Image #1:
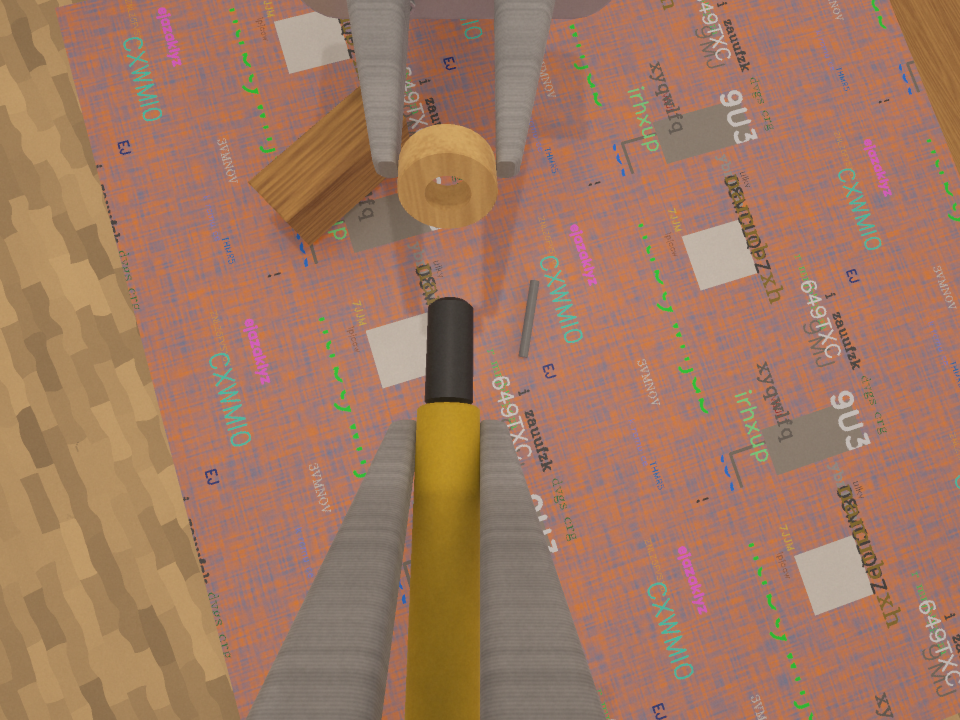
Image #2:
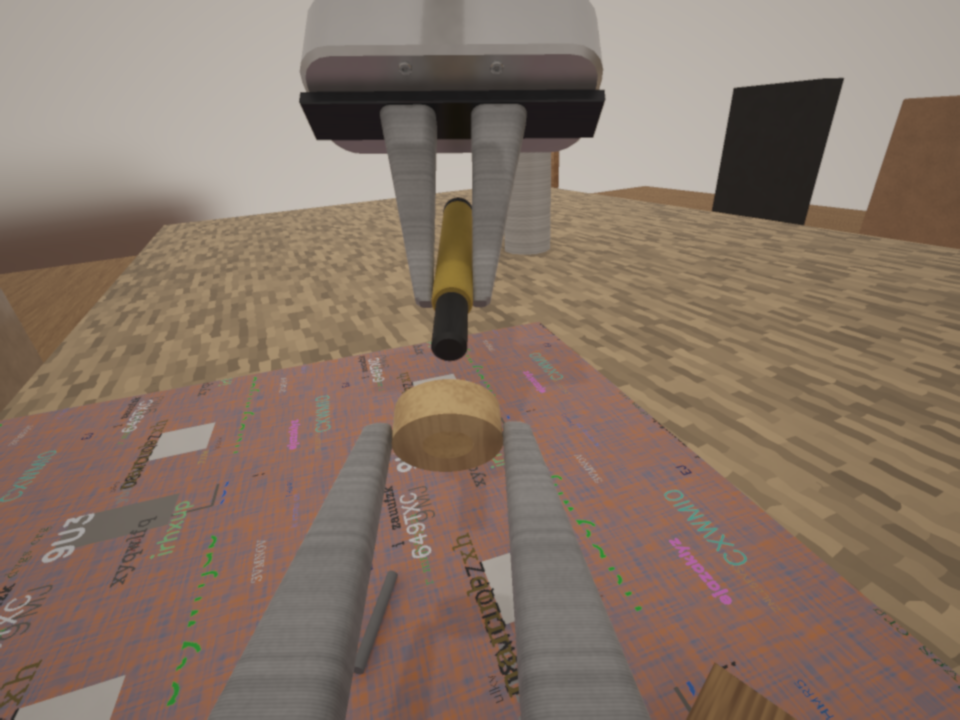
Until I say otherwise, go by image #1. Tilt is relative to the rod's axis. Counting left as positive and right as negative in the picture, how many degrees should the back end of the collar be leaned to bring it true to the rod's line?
-2°

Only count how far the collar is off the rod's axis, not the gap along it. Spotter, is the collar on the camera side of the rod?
Yes

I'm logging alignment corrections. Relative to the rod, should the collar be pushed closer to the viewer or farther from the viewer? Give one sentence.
It should be pushed farther from the viewer.

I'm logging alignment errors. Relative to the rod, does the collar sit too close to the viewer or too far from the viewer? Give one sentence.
It sits too close to the viewer.

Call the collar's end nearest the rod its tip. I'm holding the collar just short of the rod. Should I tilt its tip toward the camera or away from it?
Away from the camera.

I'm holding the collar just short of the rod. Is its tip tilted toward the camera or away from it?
Toward the camera.

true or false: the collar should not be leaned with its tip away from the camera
false

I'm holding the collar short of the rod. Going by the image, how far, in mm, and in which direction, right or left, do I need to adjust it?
1.3 mm, right
